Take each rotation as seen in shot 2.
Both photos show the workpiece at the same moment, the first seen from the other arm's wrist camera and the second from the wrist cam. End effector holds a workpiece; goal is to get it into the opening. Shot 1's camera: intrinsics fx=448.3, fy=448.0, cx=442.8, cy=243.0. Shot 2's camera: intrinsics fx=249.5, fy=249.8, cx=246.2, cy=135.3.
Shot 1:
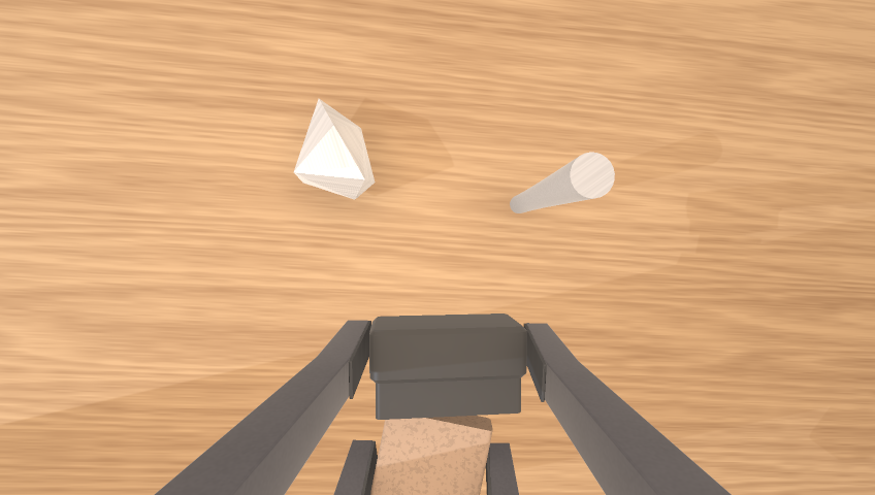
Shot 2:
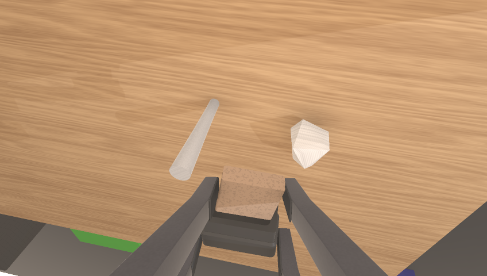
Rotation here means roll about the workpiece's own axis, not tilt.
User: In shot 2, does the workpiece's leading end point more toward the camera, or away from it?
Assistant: away

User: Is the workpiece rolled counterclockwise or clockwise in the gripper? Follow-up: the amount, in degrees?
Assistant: 2° clockwise
